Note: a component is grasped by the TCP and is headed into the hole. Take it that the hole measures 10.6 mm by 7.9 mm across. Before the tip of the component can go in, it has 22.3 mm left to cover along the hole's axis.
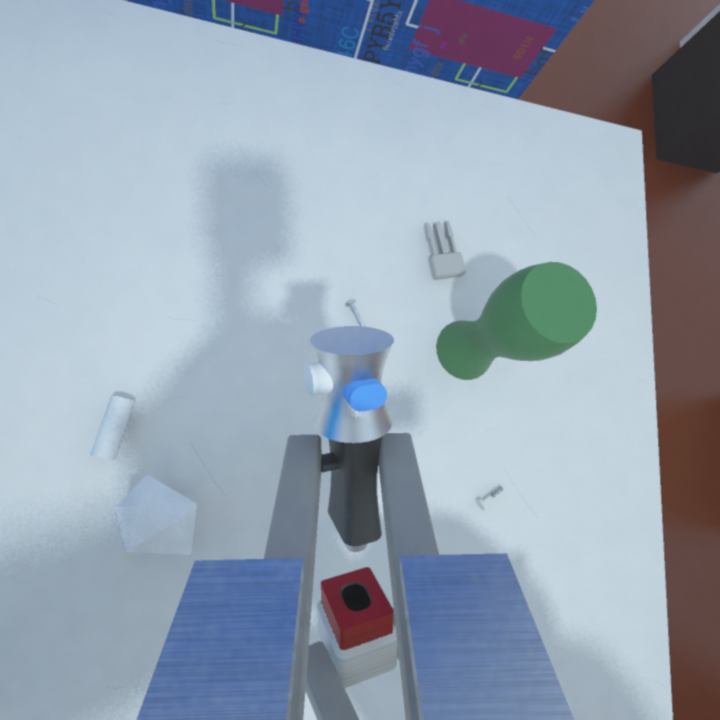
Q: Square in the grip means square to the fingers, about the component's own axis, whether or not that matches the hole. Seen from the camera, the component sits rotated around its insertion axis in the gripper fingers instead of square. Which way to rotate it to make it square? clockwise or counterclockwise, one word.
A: clockwise

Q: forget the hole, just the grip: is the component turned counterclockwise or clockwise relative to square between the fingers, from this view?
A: counterclockwise

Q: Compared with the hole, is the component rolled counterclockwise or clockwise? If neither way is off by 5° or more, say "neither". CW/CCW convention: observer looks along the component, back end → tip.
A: neither

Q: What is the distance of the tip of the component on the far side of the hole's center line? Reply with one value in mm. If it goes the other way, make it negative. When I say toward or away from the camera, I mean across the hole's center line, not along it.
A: -0.5

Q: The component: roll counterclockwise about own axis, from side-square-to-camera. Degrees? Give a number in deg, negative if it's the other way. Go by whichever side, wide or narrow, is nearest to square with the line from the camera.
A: 21

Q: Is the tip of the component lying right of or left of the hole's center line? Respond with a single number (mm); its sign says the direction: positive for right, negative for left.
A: -0.3

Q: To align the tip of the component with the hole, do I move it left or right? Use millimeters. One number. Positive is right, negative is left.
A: 0.3
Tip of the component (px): [354, 541]
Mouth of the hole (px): [355, 596]
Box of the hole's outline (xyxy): [341, 583, 370, 610]
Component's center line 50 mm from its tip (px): [352, 390]
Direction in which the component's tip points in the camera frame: [0.01, 0.93, 0.38]
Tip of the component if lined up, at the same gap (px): [355, 540]
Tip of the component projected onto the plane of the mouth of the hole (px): [354, 597]
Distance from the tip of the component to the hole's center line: 0.6 mm
